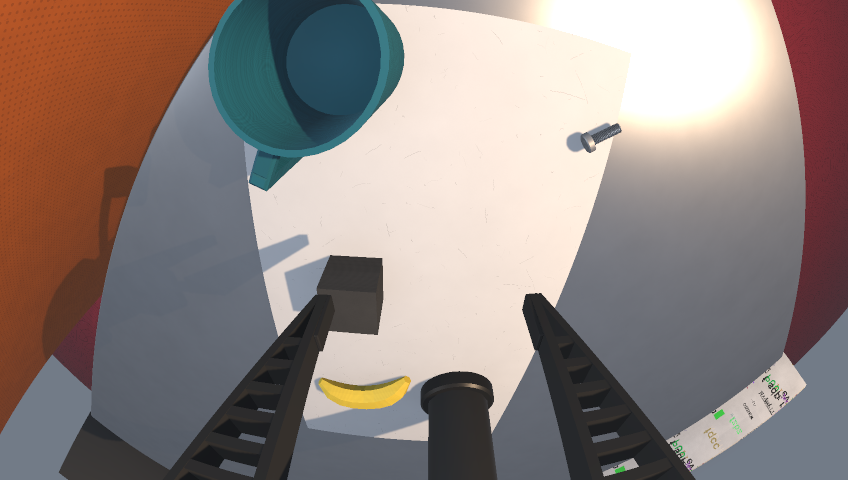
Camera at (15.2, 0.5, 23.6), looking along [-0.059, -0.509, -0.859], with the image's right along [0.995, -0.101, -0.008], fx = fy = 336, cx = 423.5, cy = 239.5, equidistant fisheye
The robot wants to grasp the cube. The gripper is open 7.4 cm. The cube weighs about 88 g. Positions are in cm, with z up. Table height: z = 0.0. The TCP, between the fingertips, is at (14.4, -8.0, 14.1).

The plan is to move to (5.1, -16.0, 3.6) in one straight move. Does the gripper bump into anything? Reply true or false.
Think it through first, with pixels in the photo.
Path of the gripper's tip: (428, 303) to (323, 296)
Height above the table: 14.1 cm to 3.6 cm
After 14.6 cm, a finger hits the cube at (375, 294).
Answer: true

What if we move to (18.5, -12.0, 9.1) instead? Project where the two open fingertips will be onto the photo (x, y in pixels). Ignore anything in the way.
(441, 292) and (565, 288)

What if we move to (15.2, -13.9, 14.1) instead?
(379, 388) and (526, 384)

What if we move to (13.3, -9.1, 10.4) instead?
(334, 271) and (482, 270)

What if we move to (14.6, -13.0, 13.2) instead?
(368, 365) and (515, 363)

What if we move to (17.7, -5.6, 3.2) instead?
(416, 152) and (531, 154)

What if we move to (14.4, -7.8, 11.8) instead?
(343, 265) and (512, 264)

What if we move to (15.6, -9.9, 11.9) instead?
(378, 301) and (535, 299)

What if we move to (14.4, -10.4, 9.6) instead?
(363, 280) and (501, 280)
